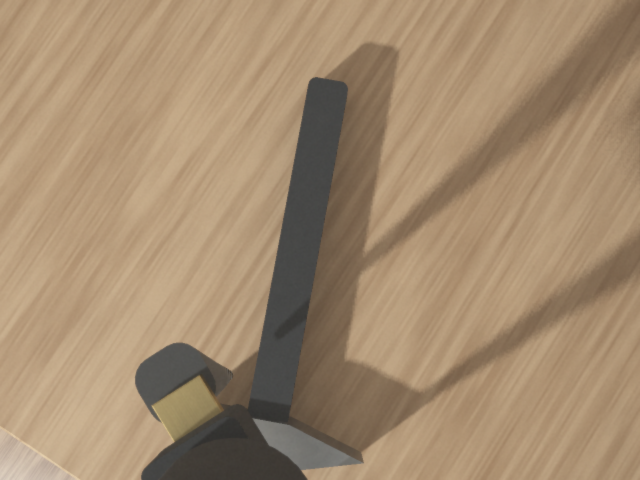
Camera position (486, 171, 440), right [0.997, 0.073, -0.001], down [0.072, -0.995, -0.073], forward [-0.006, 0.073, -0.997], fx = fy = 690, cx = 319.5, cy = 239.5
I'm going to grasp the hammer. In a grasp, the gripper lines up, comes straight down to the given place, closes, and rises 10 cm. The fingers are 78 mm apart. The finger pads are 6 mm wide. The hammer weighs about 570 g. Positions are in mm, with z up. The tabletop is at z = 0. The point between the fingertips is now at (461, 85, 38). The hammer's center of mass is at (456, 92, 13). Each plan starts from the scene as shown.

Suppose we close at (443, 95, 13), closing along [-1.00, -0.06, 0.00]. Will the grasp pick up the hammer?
Yes.

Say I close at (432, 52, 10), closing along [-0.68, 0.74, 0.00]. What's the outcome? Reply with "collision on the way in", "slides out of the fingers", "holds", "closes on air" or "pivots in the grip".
slides out of the fingers

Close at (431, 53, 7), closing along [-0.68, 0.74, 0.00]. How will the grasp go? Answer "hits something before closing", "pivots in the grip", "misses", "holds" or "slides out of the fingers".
slides out of the fingers

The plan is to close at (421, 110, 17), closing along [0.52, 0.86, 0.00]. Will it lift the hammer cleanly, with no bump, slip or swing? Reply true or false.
false

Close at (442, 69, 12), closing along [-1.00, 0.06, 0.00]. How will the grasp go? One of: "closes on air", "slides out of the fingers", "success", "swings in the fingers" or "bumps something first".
bumps something first

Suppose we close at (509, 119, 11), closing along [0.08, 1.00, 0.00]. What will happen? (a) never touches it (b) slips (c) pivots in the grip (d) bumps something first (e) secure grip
d

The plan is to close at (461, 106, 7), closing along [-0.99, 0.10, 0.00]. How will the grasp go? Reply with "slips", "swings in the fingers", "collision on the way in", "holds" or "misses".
holds
